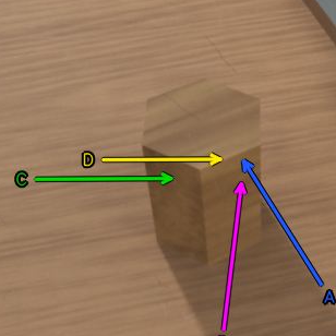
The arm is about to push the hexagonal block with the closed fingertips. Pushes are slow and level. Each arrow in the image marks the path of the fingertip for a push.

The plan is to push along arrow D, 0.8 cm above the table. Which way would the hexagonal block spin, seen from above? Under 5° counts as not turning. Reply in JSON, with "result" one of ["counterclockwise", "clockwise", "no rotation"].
{"result": "clockwise"}
